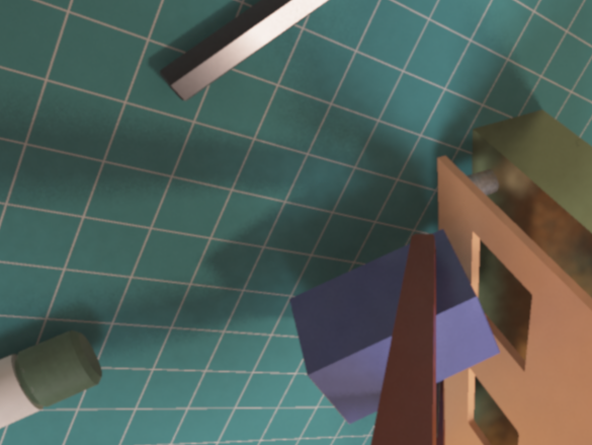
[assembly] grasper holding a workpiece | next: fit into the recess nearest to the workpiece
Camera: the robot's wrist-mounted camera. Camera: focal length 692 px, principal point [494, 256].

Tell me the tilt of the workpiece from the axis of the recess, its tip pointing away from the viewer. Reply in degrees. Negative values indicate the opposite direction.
-21

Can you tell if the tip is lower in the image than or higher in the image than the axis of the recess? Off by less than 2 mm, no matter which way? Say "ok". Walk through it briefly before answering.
Tip at [472, 290], recess at [498, 301]
Gap along the axis ≈ 4.7 mm
Pushed straight in, it lands at [492, 282]
Its miss has a component of 19.8 px toward the top of the picture
Scale that way ≈ 5.04 px/mm
Offset = 19.8 / 5.04 = 3.9 mm
Answer: Higher

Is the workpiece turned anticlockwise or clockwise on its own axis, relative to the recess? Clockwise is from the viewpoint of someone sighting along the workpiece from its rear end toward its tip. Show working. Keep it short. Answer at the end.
Across its tip, its midline runs from [456, 258] to [489, 325]
Matched to the recess, that would run from [456, 259] to [489, 324]
So it's rolled about 2° clockwise
Answer: Clockwise
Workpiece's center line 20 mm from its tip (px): [378, 334]
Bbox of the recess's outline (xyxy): [470, 231, 532, 372]
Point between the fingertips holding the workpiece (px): [429, 291]
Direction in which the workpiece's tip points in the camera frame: [0.90, -0.42, 0.08]
